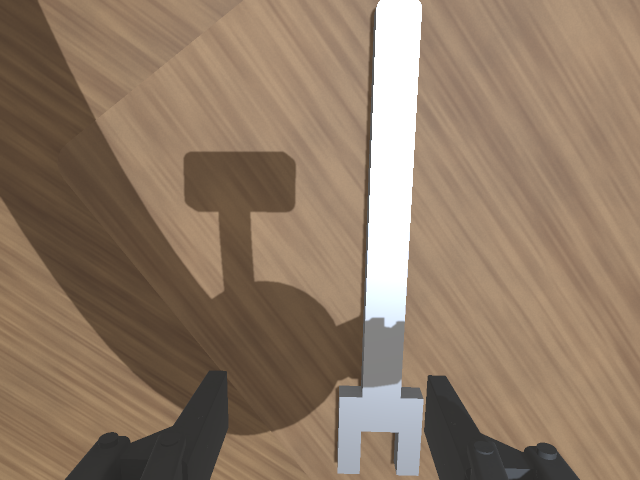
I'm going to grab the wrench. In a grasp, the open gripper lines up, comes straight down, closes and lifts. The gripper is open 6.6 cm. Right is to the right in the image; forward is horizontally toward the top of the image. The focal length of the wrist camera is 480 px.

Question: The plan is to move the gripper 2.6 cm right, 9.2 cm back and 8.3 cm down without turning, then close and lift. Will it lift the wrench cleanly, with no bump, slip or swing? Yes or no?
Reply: No

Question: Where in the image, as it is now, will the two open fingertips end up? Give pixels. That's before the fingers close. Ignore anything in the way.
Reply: [315, 472] and [437, 476]

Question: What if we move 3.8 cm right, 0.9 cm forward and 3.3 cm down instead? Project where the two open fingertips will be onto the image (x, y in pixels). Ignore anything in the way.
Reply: [339, 336] and [507, 339]

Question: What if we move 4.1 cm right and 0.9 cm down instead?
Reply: [350, 388] and [540, 392]

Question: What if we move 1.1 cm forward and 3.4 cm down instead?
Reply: [244, 329] and [410, 333]

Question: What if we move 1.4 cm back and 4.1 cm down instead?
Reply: [249, 378] and [405, 382]

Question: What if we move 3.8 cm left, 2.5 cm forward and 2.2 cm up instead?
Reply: [71, 359] and [307, 364]
